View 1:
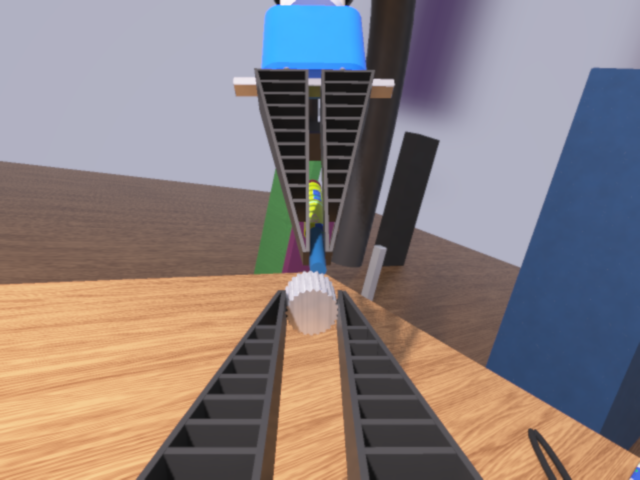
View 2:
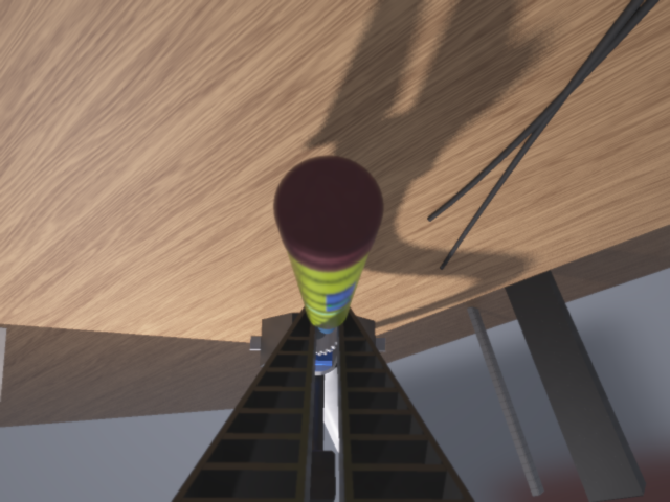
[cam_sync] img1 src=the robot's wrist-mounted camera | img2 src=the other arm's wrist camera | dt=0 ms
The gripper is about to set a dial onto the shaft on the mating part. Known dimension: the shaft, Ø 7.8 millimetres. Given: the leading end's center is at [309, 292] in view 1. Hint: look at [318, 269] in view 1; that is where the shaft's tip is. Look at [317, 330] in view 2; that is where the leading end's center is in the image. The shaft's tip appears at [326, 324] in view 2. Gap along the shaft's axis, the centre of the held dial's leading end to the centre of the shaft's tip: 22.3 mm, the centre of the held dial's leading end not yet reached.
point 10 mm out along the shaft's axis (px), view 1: [318, 280]
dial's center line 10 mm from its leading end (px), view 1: [311, 305]
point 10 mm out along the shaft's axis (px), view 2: [326, 326]
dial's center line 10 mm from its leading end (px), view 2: [319, 332]
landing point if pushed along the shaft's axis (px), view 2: [316, 325]
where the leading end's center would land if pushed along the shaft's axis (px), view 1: [309, 268]
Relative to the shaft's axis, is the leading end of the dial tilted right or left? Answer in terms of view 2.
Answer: left
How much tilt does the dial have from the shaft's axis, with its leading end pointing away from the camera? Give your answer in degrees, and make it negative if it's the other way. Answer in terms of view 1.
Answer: 0
